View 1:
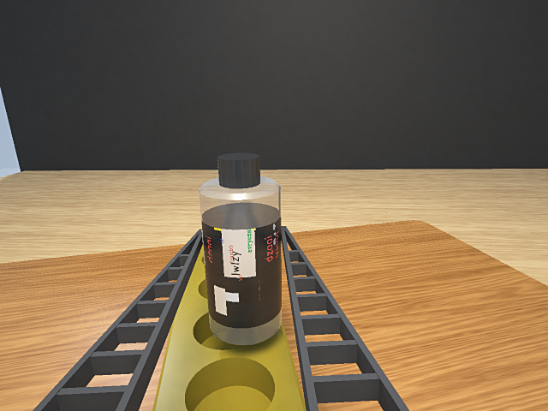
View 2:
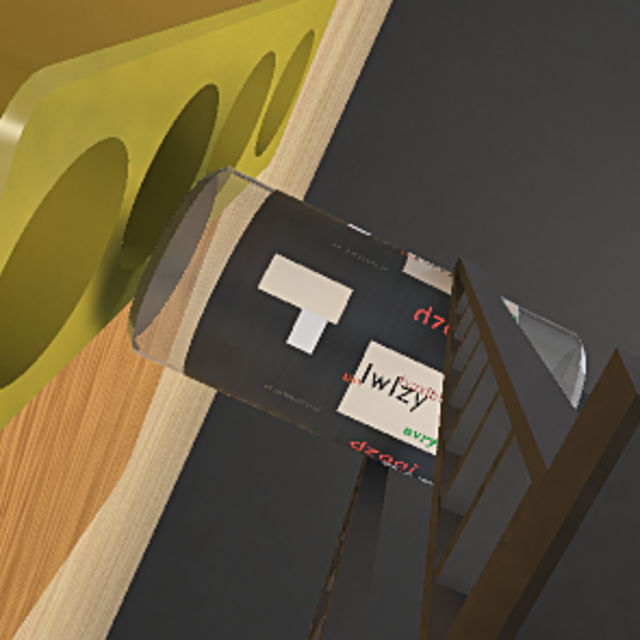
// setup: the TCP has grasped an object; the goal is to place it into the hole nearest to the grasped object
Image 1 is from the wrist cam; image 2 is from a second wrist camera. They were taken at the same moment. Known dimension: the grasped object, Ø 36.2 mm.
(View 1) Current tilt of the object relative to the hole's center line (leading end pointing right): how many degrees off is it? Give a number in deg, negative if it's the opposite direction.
-0.6

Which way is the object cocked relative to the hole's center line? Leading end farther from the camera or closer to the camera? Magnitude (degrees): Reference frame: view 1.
1.2° farther

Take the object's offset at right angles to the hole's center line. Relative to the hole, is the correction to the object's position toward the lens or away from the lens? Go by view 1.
Away from the lens

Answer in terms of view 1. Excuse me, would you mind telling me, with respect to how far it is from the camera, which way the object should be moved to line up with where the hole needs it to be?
Farther from the camera
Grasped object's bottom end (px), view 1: (246, 323)
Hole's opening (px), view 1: (228, 325)
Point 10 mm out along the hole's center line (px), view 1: (227, 309)
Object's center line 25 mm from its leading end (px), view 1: (244, 279)
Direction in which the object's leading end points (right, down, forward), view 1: [0.01, 0.95, 0.31]
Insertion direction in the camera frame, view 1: [0.02, 0.96, 0.29]
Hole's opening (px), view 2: (172, 178)
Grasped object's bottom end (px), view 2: (174, 254)
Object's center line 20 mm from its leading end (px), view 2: (280, 303)
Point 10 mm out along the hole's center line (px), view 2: (224, 202)
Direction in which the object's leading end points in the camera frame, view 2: [-0.89, -0.43, -0.15]
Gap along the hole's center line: 7 mm
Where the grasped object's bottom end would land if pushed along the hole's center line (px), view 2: (137, 238)
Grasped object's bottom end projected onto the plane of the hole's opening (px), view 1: (246, 334)

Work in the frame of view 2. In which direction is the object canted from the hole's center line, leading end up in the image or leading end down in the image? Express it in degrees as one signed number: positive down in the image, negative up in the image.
-1.0
